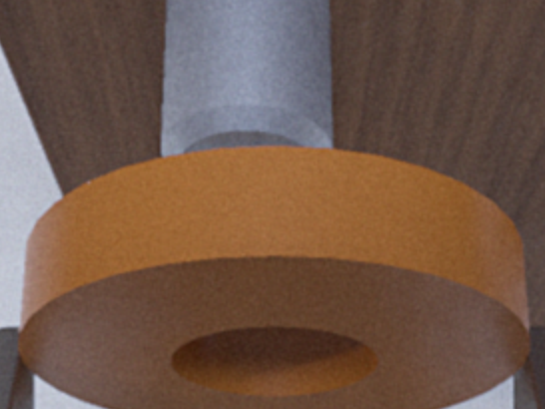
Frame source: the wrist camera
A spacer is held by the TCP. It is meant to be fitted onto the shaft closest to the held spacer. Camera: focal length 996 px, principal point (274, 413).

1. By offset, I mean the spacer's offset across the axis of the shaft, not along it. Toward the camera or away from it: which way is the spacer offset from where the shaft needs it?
Toward
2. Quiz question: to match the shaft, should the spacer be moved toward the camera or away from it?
Away from it
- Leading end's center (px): (274, 275)
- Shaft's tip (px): (247, 168)
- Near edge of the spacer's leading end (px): (279, 143)
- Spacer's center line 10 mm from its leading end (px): (274, 360)
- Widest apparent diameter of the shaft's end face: 137 px
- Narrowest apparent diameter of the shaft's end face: 71 px
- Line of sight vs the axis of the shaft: 59.6 deg
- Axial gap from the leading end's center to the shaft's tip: 15.6 mm
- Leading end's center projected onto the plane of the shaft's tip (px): (274, 151)
